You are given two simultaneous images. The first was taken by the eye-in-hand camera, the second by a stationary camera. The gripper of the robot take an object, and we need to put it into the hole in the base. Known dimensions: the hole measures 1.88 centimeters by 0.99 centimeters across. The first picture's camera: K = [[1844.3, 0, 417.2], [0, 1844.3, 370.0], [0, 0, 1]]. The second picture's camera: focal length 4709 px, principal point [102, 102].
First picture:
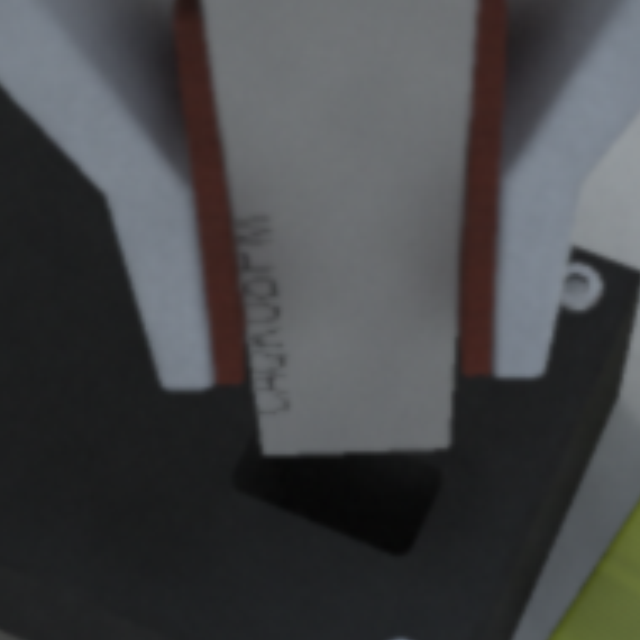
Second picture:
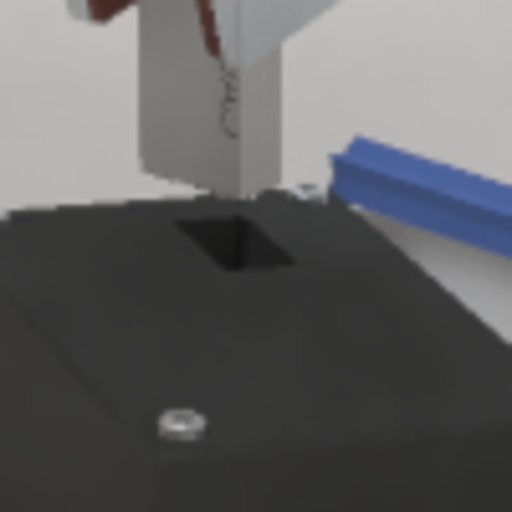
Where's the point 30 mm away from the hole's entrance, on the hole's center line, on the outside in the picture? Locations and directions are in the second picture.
[247, 9]
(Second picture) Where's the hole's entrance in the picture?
[235, 242]
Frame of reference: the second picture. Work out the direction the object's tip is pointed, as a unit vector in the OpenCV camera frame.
[0.02, 0.94, 0.33]
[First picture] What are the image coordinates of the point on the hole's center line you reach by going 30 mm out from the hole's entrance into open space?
[318, 337]
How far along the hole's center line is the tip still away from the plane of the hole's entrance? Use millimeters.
8.3 mm
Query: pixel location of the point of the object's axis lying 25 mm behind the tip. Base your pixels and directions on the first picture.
[349, 270]
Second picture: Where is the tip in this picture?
[210, 179]
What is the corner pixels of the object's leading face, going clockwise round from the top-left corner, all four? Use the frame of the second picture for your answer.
[143, 172], [182, 157], [278, 186], [238, 202]
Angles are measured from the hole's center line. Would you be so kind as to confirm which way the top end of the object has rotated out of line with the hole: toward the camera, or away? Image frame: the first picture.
Away
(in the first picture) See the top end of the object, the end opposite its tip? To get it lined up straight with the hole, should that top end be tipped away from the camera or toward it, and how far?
Toward the camera, 3 degrees.
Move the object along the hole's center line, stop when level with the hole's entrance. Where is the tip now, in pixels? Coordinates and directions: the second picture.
[207, 243]
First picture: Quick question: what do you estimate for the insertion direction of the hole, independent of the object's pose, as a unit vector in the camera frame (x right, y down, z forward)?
[0.01, 0.43, 0.90]
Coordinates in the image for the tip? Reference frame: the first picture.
[355, 415]
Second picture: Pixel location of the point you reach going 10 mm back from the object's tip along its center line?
[209, 102]
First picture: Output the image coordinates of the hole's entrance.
[337, 478]
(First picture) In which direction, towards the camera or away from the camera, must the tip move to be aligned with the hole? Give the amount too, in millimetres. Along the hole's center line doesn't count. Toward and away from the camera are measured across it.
2.6 mm towards
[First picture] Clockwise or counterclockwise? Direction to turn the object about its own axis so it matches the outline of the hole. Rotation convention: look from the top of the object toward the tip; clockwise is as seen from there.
Clockwise
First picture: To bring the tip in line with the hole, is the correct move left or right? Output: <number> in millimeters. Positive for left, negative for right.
2.3
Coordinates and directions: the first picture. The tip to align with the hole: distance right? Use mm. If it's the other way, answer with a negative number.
-2.3
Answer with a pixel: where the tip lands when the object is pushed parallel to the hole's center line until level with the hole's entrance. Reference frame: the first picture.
[358, 450]
